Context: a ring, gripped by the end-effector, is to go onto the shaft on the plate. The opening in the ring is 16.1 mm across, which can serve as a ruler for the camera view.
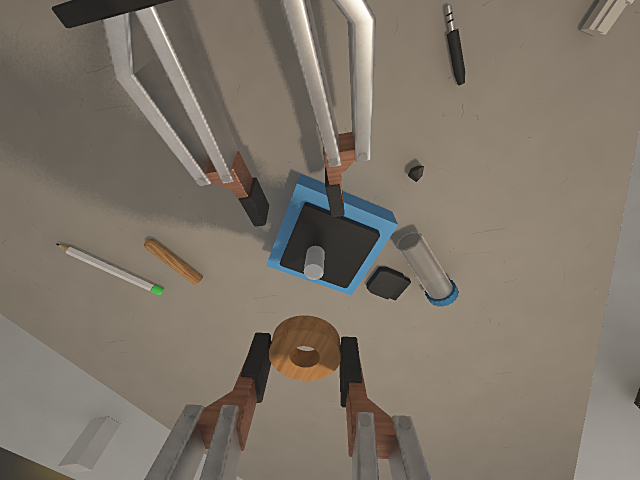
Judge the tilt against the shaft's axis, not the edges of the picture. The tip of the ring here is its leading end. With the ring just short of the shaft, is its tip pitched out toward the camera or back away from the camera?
Back away from the camera

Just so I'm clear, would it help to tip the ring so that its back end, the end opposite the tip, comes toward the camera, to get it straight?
No
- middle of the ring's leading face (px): [306, 340]
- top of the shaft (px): [313, 272]
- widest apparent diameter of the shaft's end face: 20 px
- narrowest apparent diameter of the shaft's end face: 15 px
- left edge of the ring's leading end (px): [273, 337]
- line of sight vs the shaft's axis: 39 degrees
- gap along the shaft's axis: 6.19 cm
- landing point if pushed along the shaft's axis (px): [313, 272]
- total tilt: 5 degrees
